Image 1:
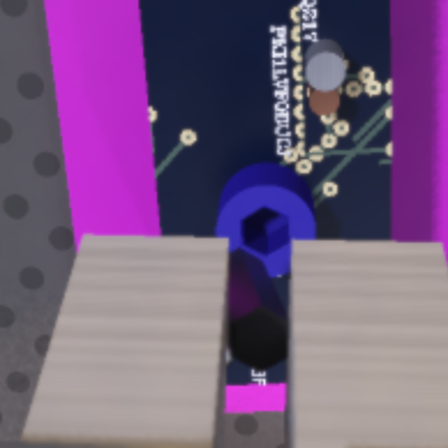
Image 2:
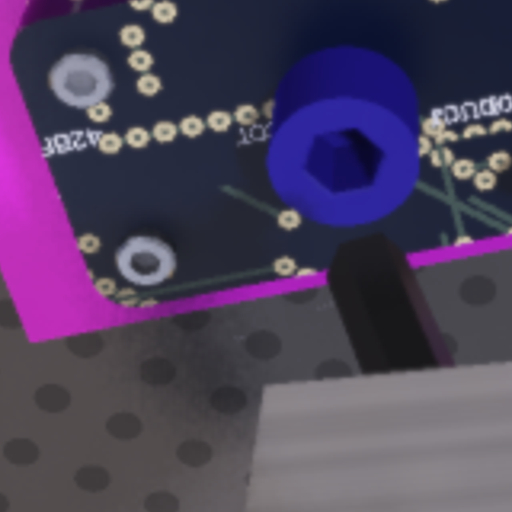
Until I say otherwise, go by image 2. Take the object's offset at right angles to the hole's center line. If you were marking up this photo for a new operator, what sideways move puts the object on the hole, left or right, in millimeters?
Left, 1.7 mm
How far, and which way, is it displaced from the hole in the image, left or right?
1.7 mm right
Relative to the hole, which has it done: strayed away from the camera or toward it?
toward
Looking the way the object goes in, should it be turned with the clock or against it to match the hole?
Against it
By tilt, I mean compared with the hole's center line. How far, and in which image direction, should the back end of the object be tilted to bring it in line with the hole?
15° to the left
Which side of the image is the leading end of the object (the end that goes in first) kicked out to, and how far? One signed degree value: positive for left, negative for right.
15°
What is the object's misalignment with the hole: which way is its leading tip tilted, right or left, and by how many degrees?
Left, 15 degrees
